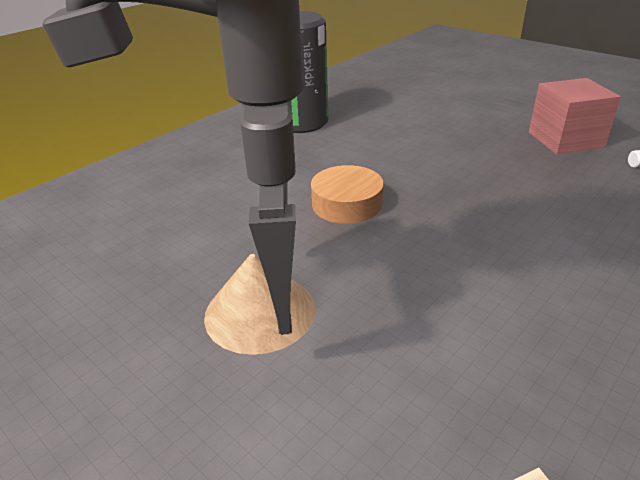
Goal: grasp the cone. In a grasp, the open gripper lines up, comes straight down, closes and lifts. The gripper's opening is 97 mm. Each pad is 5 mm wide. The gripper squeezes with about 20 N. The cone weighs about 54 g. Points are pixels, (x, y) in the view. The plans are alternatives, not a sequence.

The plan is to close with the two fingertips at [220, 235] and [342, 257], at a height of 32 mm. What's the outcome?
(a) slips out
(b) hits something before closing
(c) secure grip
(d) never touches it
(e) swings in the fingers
d

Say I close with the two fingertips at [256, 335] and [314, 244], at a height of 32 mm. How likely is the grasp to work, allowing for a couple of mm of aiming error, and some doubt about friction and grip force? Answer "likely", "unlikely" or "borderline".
unlikely
